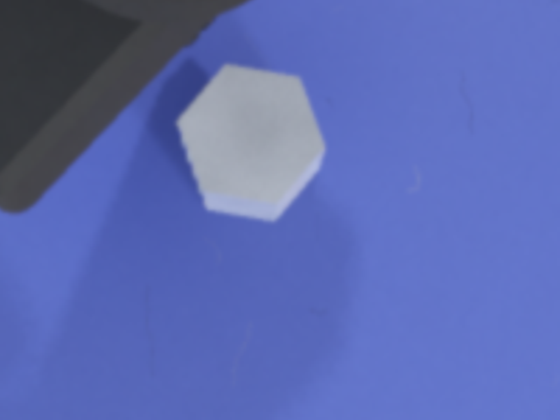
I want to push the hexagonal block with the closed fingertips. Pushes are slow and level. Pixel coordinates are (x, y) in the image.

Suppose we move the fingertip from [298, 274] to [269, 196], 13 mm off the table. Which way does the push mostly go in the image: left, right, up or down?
up

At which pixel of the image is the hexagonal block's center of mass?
[251, 146]

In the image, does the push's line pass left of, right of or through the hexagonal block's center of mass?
Through it

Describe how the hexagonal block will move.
It slides along with almost no turn.
